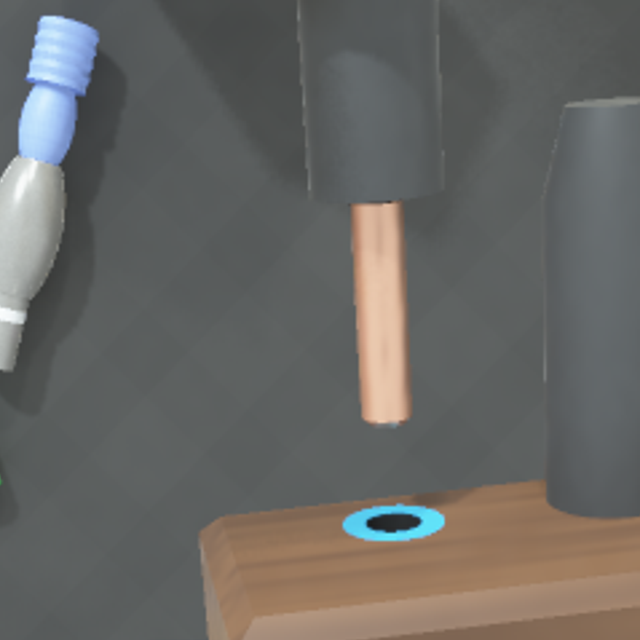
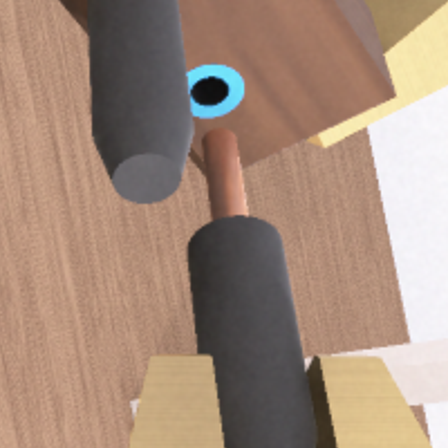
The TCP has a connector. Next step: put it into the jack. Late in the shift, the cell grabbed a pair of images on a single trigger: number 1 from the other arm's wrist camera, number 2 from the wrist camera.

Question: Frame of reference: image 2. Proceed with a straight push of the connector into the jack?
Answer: Yes. It's lined up and straight, so slide it straight in.
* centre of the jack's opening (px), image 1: (393, 522)
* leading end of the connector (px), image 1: (387, 422)
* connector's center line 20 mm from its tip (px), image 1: (374, 165)
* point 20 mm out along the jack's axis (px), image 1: (381, 278)
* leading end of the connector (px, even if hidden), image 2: (218, 137)
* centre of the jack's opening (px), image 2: (209, 91)
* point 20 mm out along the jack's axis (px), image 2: (226, 206)
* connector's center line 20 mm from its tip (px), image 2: (236, 262)
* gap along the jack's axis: 9 mm
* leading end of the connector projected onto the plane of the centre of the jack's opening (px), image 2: (211, 91)
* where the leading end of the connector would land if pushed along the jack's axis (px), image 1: (392, 523)
